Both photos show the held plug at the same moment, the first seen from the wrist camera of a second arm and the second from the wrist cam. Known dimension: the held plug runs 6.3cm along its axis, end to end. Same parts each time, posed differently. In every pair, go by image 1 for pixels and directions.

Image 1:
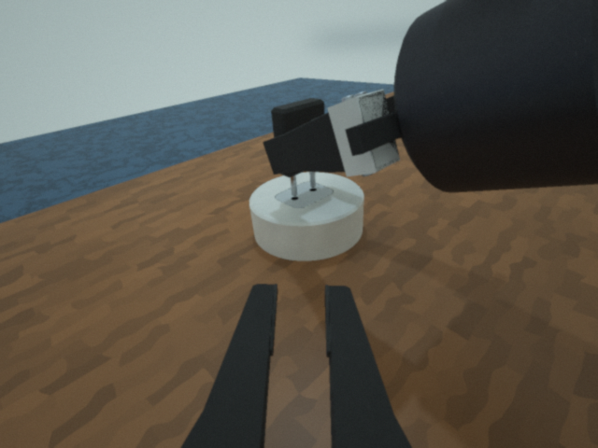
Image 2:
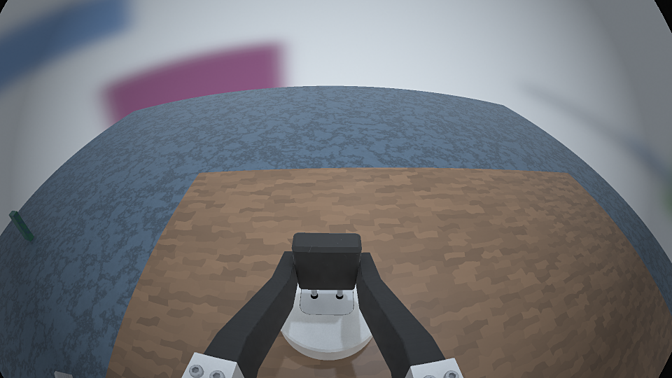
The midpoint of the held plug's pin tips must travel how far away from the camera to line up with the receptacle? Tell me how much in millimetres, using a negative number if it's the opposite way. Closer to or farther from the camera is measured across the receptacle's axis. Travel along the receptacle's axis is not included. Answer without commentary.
0
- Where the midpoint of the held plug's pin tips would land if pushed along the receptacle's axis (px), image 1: (304, 193)

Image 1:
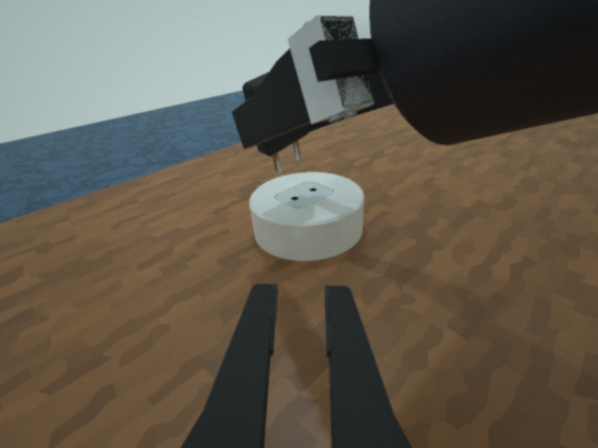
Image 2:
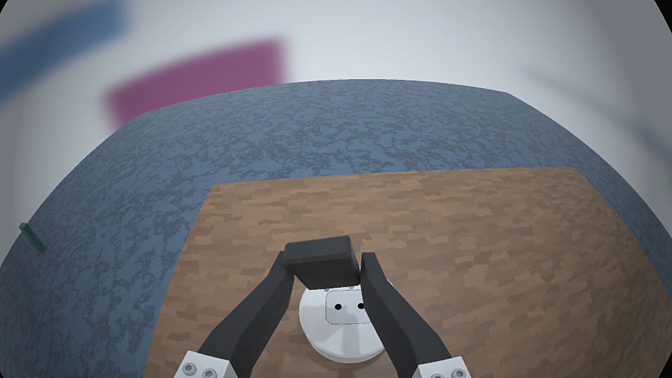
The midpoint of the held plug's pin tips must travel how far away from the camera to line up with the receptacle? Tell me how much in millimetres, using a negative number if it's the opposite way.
1
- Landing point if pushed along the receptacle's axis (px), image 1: (291, 195)
